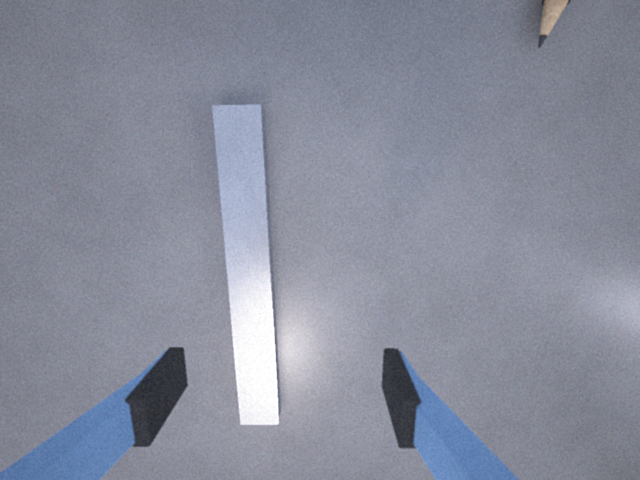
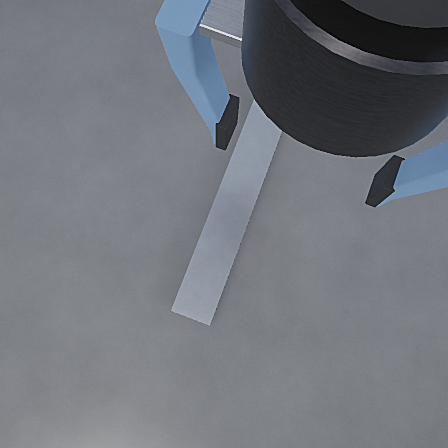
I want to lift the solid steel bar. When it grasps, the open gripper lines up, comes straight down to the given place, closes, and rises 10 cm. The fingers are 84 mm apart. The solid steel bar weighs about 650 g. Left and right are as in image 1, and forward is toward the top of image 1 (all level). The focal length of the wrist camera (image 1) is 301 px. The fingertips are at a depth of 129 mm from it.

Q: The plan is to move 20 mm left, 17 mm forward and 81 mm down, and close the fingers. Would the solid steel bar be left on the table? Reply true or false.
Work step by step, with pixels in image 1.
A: Open fingertips: (206, 268) and (329, 269)
Their height above the table: 7 mm
Way in: clear.
The fingers overlap it by 6 mm from their tips.
Width at the pads: 29 mm
Once gripped, the pads press on it head-on.
Weight: about 650 g
Center of mass: (251, 280), 9 mm horizontally from the middle of where it's gripped
The pads can hold that.
Answer: false
